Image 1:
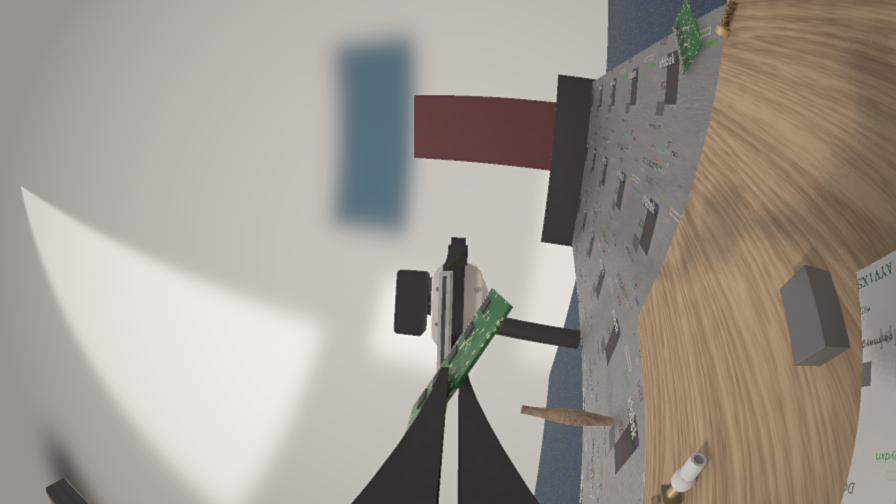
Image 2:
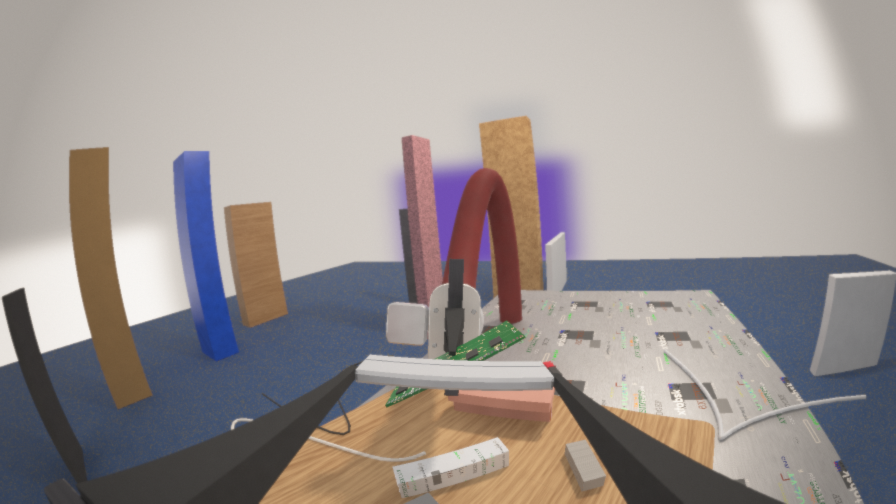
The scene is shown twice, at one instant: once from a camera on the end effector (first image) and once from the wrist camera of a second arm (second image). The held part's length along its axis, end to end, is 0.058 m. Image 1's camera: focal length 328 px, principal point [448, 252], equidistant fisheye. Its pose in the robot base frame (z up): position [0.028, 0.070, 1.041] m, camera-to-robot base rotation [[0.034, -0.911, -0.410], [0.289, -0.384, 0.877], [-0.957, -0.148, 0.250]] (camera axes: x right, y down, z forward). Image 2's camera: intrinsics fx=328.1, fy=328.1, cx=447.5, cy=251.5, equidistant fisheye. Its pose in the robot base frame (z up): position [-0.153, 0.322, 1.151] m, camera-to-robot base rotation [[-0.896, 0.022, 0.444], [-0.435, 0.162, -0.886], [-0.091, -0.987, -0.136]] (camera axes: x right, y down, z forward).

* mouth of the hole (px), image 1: [442, 348]
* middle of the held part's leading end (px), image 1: [452, 350]
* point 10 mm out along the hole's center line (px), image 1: [440, 353]
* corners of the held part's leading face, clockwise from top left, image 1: [490, 290], [492, 292], [417, 403], [415, 402]
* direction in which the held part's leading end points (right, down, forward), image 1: [0.03, 0.01, 1.00]
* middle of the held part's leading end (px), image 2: [454, 374]
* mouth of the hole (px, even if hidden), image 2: [455, 366]
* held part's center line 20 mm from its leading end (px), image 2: [454, 364]
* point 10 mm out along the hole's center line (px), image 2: [455, 359]
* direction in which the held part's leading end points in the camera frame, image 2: [-0.03, -0.08, -1.00]
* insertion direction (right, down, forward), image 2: [-0.03, -0.03, -1.00]
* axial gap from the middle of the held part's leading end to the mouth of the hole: 3.9 mm
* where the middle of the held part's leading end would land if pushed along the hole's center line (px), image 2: [453, 377]
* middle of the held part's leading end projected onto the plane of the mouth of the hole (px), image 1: [453, 348]

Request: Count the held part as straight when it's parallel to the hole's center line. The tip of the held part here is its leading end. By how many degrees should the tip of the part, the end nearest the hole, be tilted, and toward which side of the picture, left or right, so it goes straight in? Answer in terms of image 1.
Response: 3° to the right

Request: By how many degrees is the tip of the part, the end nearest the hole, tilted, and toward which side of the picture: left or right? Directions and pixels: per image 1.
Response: 3° to the left

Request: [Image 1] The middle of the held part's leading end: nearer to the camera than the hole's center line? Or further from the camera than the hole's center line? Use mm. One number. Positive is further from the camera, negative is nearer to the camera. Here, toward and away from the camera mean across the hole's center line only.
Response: -1.8

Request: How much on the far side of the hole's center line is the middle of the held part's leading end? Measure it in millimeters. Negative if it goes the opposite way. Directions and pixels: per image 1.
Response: -1.8

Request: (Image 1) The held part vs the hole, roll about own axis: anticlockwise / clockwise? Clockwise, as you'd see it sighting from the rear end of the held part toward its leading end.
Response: clockwise

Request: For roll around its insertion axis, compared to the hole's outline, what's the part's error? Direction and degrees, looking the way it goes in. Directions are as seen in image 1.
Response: Clockwise 30°

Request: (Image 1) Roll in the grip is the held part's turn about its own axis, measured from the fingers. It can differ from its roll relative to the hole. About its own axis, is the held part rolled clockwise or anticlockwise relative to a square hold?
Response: clockwise
